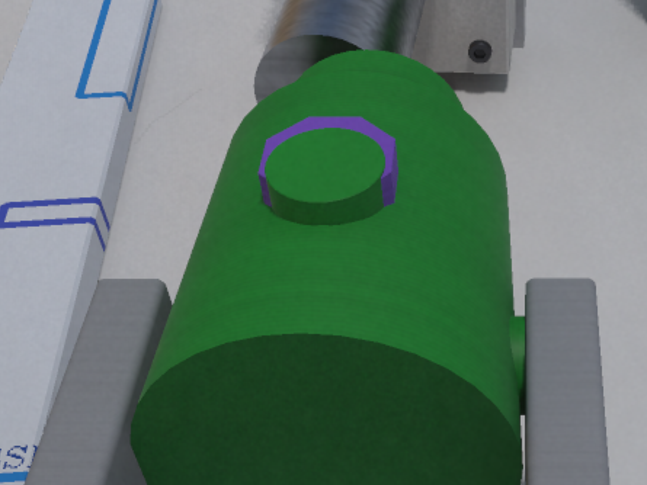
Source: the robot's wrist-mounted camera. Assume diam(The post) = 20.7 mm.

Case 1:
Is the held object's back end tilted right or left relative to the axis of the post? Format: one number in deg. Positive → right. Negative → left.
4

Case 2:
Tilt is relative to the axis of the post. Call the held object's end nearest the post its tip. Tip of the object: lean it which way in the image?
Right

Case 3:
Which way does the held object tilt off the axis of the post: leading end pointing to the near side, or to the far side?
Far side

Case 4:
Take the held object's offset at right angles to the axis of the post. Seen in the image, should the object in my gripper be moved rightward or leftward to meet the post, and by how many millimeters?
Leftward, 7.8 mm

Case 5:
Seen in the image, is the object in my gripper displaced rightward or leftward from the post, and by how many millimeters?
Rightward, 7.8 mm
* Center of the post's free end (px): (326, 99)
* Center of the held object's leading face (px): (375, 130)
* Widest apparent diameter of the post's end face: 148 px
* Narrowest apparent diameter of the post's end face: 117 px
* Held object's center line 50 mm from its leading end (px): (336, 407)
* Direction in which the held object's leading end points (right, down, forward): [0.02, -0.74, 0.67]
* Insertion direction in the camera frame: [0.10, -0.75, 0.66]
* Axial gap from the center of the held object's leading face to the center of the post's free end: 6.2 mm
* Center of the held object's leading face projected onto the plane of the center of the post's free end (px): (382, 104)
